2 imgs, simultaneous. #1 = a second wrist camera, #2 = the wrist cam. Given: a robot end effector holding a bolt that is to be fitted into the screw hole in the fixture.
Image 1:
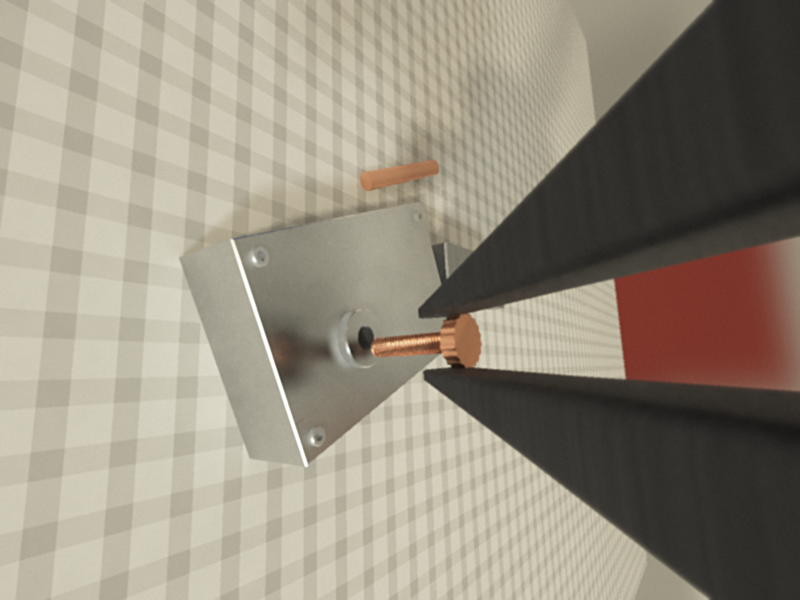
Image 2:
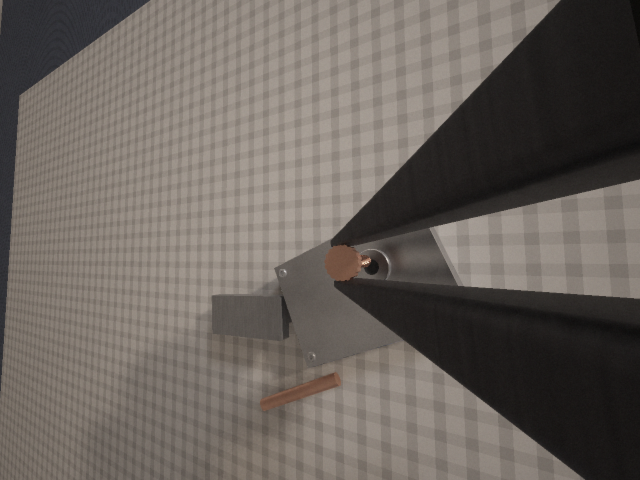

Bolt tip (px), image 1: (377, 347)
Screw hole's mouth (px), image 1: (366, 337)
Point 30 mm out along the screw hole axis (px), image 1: (454, 329)
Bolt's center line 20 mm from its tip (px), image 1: (432, 343)
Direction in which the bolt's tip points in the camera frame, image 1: [-0.78, 0.13, 0.61]
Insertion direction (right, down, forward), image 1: [-0.81, 0.12, 0.58]
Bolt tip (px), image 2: (364, 261)
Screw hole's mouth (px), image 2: (371, 267)
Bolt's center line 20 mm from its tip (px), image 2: (350, 262)
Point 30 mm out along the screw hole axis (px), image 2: (347, 270)
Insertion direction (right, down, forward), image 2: [0.48, 0.05, 0.88]
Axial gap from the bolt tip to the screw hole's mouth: 2.4 mm
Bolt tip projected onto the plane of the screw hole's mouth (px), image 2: (366, 260)
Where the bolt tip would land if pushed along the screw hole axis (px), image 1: (371, 348)

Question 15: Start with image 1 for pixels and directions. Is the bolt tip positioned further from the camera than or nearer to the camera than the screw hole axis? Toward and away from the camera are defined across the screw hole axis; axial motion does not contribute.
Further

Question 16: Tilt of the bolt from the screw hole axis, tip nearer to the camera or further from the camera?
Further

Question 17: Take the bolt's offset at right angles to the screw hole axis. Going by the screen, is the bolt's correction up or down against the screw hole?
The correction is up on the screen.

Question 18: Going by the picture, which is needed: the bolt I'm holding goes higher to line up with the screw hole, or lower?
higher

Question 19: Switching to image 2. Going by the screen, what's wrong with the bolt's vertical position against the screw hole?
It's high

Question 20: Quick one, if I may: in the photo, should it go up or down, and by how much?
Down, 3.2 mm
